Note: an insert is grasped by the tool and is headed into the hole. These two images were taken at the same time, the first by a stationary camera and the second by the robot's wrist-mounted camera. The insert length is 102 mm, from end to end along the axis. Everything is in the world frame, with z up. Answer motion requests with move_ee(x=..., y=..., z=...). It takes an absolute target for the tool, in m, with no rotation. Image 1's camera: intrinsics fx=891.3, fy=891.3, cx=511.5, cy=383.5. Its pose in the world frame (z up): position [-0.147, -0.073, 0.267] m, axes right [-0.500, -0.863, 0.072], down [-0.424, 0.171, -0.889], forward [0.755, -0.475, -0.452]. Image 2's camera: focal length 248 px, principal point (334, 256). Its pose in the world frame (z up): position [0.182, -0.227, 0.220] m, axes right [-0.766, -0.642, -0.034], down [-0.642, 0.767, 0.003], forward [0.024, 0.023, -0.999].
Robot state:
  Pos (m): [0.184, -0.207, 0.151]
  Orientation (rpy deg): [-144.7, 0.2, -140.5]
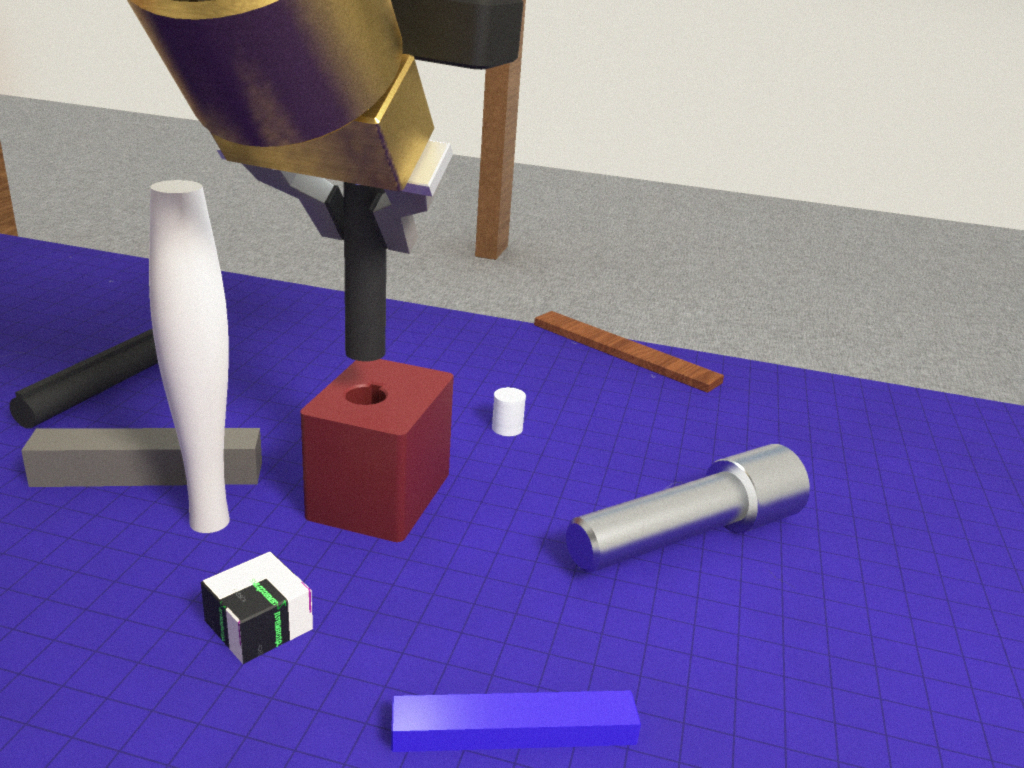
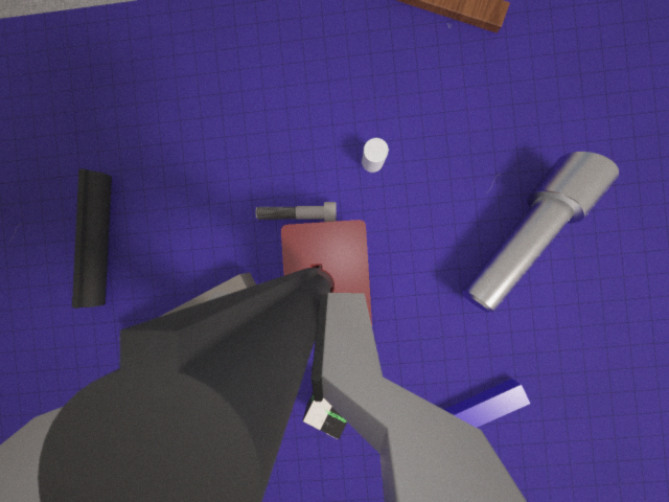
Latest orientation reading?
[-144.7, 0.2, -140.5]
